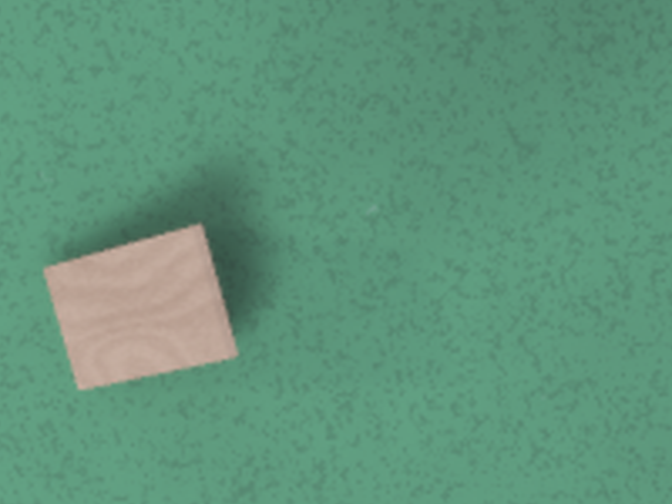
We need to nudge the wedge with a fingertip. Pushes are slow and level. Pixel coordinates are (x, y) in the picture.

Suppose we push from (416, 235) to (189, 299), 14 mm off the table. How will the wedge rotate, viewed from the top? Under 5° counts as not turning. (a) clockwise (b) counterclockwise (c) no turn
c
